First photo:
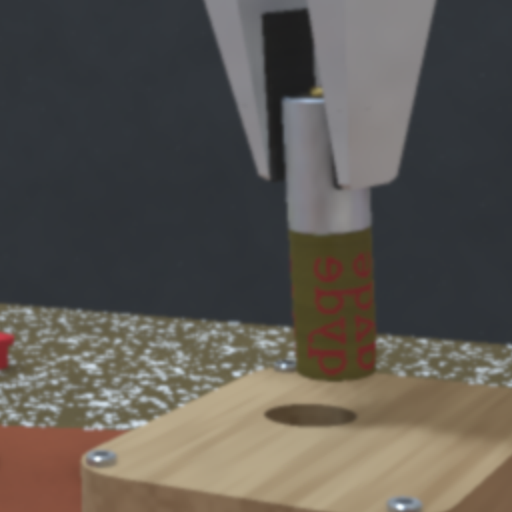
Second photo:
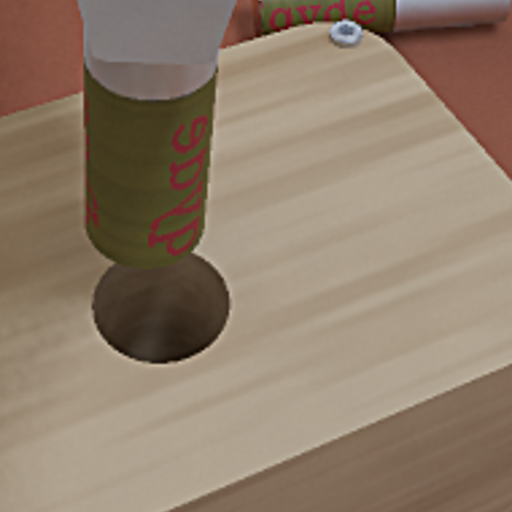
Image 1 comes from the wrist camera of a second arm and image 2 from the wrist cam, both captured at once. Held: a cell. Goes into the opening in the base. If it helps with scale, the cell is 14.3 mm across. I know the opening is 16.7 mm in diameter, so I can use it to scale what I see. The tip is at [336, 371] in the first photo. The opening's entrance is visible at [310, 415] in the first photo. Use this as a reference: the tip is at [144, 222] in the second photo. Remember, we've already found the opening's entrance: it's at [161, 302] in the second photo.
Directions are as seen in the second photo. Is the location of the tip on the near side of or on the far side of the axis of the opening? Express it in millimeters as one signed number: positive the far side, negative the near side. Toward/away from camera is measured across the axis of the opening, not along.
5.1

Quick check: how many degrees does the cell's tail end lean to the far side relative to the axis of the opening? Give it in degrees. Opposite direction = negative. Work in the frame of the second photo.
0.5

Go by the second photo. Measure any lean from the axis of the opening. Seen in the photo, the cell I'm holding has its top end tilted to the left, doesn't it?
No

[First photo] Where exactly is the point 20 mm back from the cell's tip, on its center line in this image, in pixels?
[331, 262]

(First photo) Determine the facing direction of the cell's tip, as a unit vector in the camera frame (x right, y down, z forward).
[0.08, 0.99, 0.14]

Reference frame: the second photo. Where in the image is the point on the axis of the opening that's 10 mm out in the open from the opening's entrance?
[158, 248]

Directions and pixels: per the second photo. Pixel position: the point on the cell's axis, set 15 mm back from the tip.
[148, 132]

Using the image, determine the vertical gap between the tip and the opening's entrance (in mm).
8.7

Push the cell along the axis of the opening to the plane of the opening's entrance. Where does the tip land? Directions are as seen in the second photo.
[147, 268]

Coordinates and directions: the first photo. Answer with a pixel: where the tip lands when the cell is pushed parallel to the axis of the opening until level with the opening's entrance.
[337, 419]
